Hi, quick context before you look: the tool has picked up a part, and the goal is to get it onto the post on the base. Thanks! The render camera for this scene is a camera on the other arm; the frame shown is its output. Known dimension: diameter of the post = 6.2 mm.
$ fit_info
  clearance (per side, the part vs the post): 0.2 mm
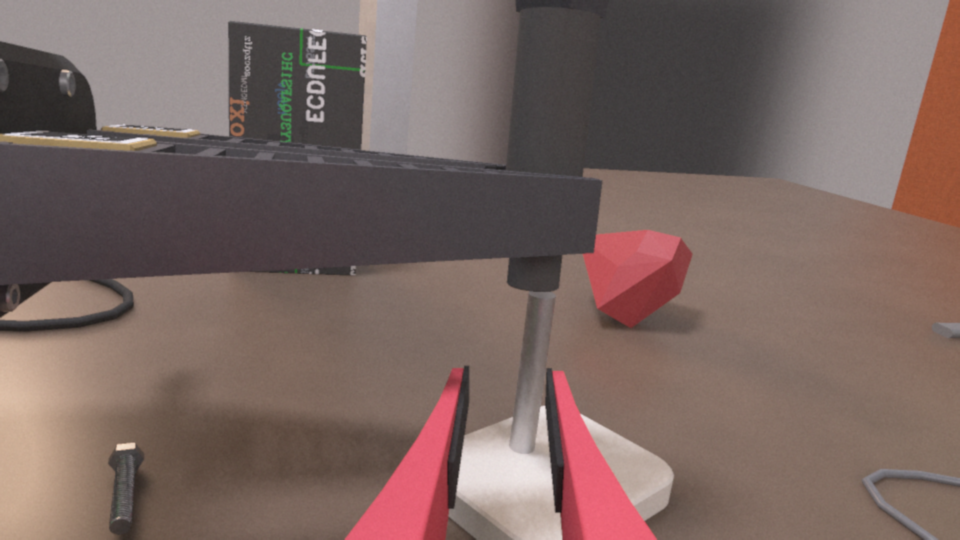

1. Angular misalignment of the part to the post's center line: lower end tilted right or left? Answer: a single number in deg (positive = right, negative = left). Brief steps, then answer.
Lower end at (532, 286)
50 mm back along its center line: (556, 48)
If it were straight, that would be at (563, 47)
The difference has a component of 6.7 px left
At about 4.99 px/mm, that's 6.7 / 4.99 = 1.3 mm
Its top leans asin(1.3 / 50) = 1° that way, so its lower end points right
=> +1

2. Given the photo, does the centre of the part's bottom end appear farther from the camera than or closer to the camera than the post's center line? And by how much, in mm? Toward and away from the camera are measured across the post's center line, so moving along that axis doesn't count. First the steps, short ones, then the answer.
Lower end at (532, 286), post at (542, 294)
Gap along the axis ≈ 2.7 mm
Pushed straight on, it lands at (531, 297)
Its miss has a component of 4.8 px closer to the camera
Scale that way ≈ 1.43 px/mm
Offset = 4.8 / 1.43 = 3.4 mm
=> Closer, 3.4 mm

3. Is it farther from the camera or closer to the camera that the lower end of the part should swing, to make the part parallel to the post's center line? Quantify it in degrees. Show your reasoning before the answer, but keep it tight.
If it were straight, the part would be seen about 72° from end-on
It's seen about 77° from end-on
Its top leans 77 - 72 = 5° farther from the camera, so its lower end points closer to the camera
=> Farther, 5 degrees

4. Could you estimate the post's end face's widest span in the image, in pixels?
28 px

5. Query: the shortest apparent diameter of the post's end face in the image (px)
9 px

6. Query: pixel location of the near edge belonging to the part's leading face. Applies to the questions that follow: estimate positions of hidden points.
(531, 291)

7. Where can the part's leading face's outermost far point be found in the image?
(533, 280)

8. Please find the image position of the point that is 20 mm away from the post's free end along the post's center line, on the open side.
(553, 206)

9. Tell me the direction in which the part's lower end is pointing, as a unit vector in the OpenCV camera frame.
[-0.08, 0.98, 0.20]
